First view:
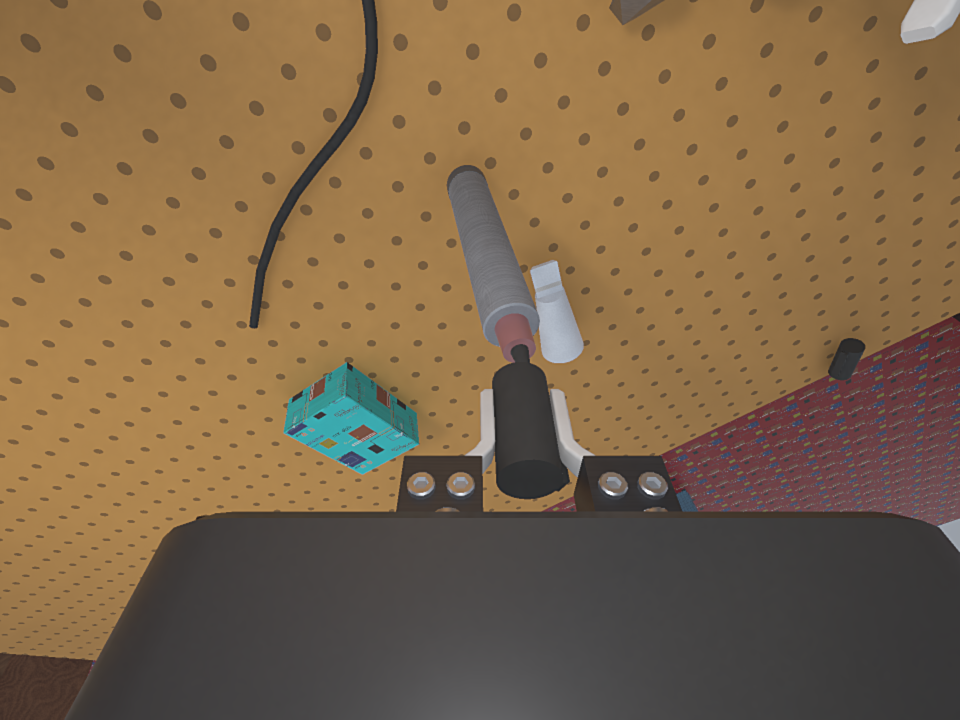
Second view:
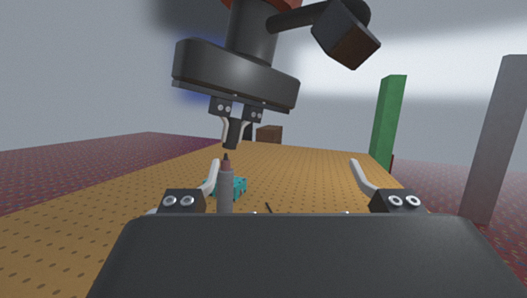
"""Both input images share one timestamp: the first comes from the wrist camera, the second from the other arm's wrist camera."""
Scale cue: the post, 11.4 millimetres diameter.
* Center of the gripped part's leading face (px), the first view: [519, 381]
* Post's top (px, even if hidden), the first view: [525, 368]
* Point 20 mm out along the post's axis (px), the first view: [542, 422]
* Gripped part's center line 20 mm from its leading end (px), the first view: [524, 436]
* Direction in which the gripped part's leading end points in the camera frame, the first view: [0.00, -0.66, 0.75]
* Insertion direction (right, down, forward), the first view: [-0.15, -0.71, 0.69]
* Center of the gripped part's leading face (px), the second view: [228, 148]
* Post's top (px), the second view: [225, 153]
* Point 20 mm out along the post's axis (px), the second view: [226, 135]
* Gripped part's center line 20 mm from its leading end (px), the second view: [232, 130]
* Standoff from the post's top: 6 mm
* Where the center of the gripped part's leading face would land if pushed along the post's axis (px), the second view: [228, 153]
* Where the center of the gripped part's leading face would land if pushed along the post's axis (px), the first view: [514, 367]

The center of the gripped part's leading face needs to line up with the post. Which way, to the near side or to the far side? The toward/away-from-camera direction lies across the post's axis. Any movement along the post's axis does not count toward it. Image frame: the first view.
Far side

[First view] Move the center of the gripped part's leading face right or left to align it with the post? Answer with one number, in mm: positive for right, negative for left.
3

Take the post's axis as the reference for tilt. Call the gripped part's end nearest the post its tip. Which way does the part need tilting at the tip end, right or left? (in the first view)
Left

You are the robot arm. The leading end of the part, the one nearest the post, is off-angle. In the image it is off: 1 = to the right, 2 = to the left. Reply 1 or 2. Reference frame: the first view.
1

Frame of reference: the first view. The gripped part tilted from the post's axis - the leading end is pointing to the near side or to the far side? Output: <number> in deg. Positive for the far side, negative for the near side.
7

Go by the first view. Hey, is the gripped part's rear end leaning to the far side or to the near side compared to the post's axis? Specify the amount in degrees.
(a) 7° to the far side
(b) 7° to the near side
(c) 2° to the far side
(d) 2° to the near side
b
